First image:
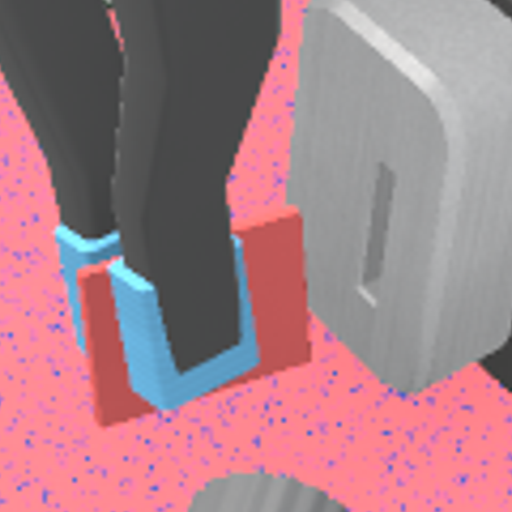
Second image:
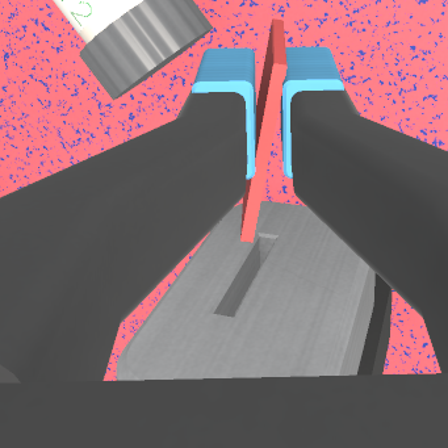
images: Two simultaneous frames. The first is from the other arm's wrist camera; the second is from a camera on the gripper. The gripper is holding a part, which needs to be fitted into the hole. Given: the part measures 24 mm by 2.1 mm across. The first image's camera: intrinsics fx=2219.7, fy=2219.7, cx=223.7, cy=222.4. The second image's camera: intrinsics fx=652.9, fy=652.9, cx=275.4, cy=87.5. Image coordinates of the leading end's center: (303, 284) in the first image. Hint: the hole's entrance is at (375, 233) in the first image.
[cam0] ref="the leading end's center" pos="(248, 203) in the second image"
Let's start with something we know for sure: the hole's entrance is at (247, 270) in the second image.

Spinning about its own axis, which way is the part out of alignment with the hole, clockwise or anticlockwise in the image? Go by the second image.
It's out anticlockwise.
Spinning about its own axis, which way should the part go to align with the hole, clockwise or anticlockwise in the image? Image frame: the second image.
It should go clockwise.
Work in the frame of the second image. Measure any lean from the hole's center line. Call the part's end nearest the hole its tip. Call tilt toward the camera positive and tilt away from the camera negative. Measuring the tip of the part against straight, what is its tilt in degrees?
-4°
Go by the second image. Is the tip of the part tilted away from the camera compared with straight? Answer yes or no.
yes
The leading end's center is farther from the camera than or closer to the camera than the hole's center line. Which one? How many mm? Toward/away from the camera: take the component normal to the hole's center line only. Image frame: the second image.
2.6 mm farther
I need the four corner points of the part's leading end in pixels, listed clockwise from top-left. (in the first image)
(295, 205), (302, 211), (312, 361), (305, 354)
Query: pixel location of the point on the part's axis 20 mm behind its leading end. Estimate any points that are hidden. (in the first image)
(170, 325)
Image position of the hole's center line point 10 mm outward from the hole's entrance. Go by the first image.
(318, 262)
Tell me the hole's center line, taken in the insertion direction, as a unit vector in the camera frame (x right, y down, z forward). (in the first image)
[0.80, -0.39, 0.45]
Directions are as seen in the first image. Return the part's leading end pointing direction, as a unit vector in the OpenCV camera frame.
[0.90, -0.27, 0.33]
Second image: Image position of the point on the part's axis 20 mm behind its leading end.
(266, 105)
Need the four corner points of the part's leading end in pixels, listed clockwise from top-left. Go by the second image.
(244, 170), (255, 171), (252, 243), (240, 241)
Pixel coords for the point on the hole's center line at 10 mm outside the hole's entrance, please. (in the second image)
(245, 223)
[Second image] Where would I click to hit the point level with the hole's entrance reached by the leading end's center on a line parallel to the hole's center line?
(250, 262)
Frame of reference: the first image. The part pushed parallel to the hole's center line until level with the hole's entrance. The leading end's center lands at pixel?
(374, 248)
